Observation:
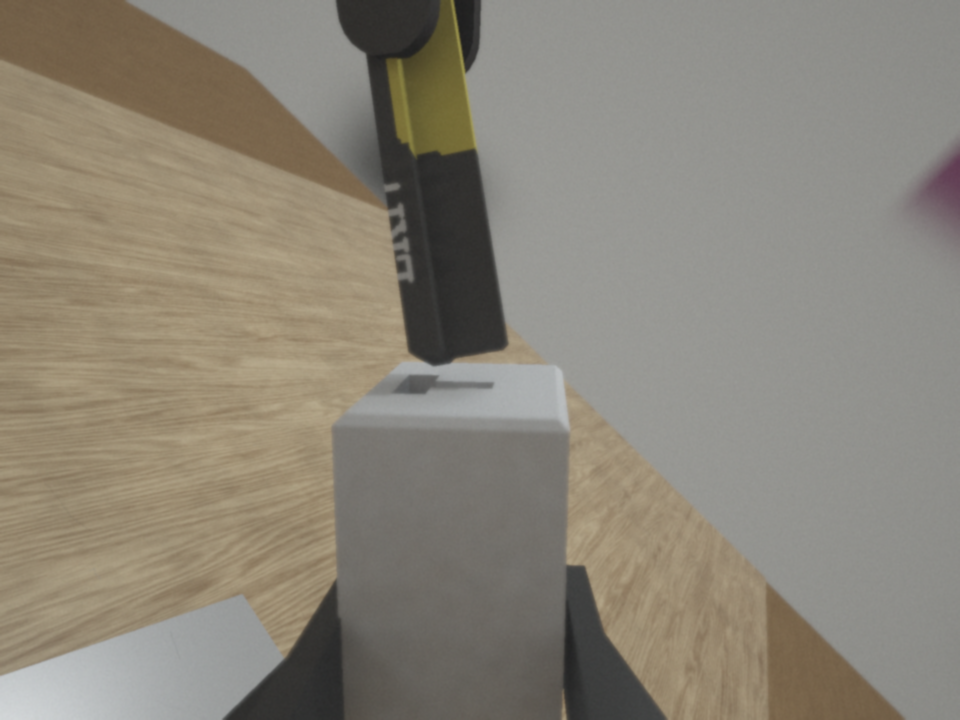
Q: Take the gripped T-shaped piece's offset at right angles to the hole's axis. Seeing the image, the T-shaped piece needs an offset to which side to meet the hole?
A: The left
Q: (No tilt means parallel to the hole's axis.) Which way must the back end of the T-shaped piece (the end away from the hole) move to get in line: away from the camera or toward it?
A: Toward it
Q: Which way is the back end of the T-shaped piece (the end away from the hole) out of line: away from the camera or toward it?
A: Away from the camera
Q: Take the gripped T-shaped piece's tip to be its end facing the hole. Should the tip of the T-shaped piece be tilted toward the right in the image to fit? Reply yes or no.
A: no
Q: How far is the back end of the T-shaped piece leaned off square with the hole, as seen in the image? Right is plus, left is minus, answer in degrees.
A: -8°
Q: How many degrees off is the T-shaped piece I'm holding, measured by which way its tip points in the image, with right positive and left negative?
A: 8°
